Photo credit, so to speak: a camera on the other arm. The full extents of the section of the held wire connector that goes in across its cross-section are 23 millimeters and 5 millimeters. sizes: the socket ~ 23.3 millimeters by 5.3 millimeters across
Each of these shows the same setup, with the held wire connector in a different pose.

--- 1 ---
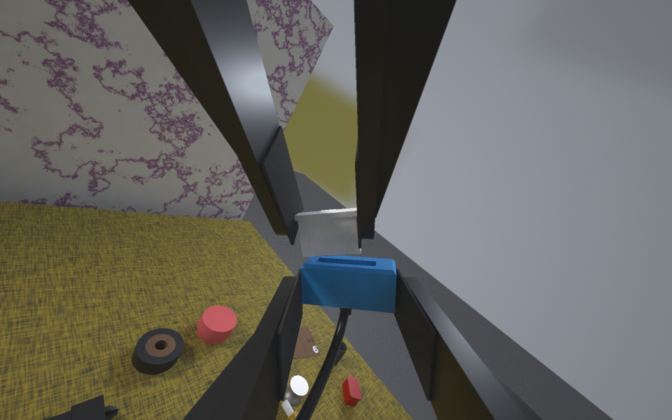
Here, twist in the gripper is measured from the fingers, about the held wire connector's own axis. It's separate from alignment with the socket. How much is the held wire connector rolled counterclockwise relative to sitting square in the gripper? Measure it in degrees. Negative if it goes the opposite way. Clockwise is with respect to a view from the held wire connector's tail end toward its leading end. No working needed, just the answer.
0

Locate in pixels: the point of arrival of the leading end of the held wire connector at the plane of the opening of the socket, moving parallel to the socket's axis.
(332, 260)

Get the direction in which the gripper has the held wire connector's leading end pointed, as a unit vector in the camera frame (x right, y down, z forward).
[0.11, 0.98, 0.19]

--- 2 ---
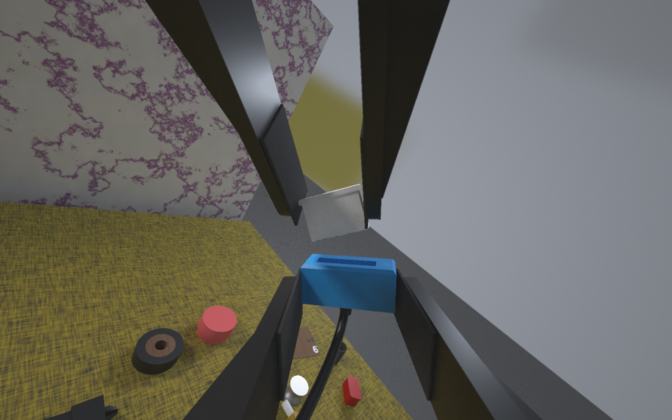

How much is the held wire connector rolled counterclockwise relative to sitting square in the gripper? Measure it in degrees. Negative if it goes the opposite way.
0

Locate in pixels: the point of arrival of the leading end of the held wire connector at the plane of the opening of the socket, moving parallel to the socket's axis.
(340, 260)

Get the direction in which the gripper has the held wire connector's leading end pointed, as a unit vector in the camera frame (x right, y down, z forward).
[0.26, 0.96, 0.10]

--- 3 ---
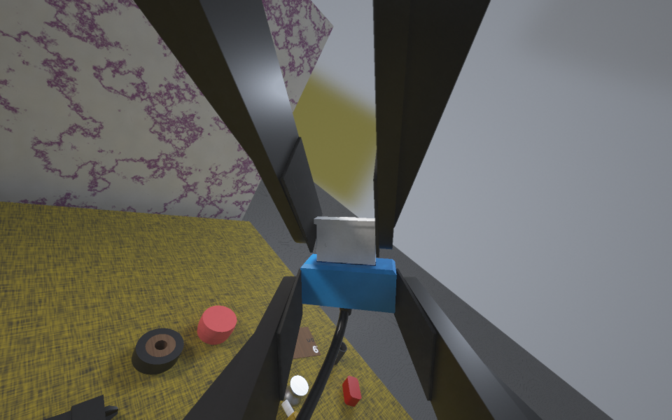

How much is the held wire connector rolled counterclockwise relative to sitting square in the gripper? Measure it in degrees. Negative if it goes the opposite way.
2

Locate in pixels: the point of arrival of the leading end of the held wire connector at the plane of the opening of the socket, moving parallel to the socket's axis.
(346, 261)

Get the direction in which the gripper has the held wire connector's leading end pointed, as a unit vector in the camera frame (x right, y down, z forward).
[0.00, 0.99, 0.16]

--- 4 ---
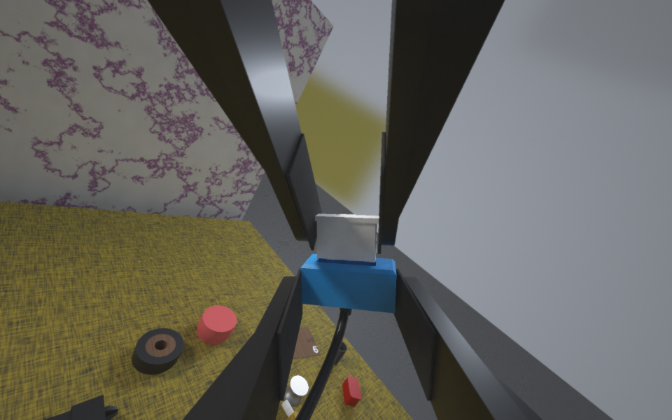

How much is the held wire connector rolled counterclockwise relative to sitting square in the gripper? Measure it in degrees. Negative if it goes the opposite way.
-1

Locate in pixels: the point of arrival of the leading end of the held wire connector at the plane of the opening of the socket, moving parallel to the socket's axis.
(346, 261)

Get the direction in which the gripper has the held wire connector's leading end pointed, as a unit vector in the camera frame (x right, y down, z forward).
[0.00, 0.99, 0.15]

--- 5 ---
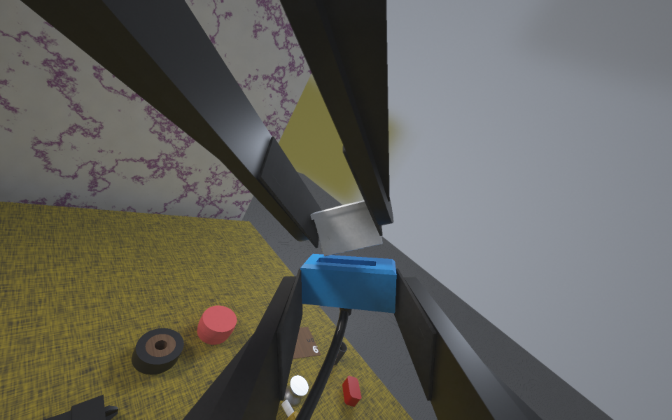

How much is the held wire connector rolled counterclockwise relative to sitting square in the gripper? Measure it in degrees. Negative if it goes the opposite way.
8

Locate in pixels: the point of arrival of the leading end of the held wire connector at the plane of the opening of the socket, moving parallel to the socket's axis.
(353, 262)

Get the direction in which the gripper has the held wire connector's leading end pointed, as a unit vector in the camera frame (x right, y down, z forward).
[0.25, 0.96, 0.10]

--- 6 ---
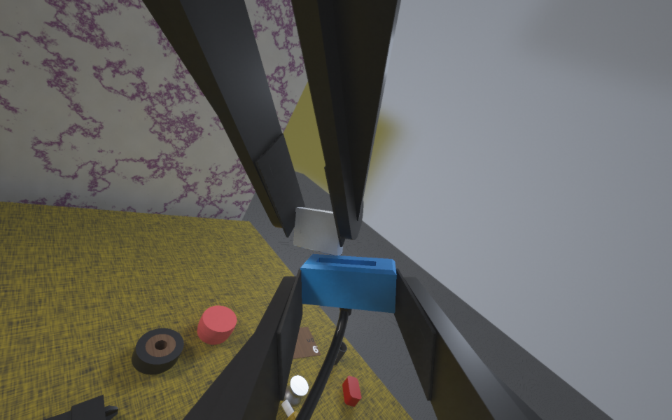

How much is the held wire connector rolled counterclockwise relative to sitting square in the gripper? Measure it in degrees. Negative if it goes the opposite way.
-11

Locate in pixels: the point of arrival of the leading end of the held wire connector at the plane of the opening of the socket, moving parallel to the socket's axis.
(316, 252)

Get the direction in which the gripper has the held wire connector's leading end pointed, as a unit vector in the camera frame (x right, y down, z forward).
[-0.10, 0.99, 0.08]

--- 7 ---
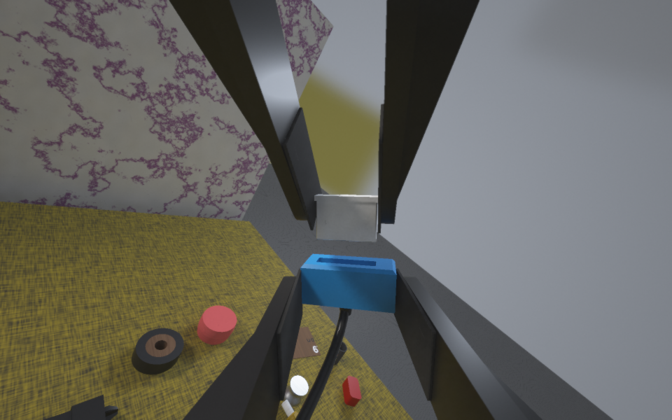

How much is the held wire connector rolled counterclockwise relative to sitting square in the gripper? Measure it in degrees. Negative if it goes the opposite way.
0

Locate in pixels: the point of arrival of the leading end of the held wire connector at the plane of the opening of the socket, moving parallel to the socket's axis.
(346, 261)

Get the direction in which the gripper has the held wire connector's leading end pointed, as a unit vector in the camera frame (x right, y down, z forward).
[0.00, 0.99, 0.15]

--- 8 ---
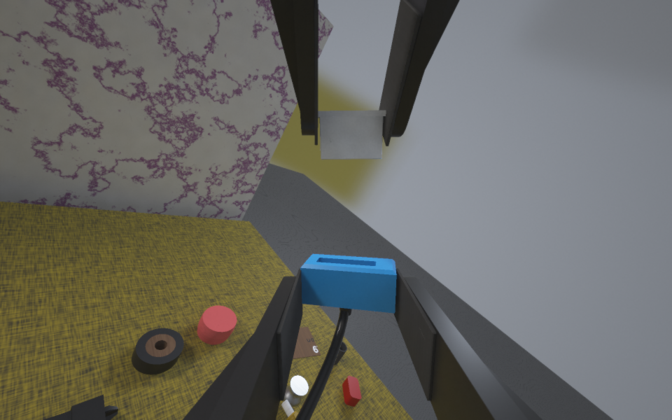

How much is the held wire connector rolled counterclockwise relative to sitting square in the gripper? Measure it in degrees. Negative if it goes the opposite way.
-3

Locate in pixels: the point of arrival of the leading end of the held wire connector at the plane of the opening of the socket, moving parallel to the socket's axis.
(349, 259)

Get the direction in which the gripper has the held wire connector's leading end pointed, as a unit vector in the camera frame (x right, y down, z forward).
[0.01, 0.97, 0.25]
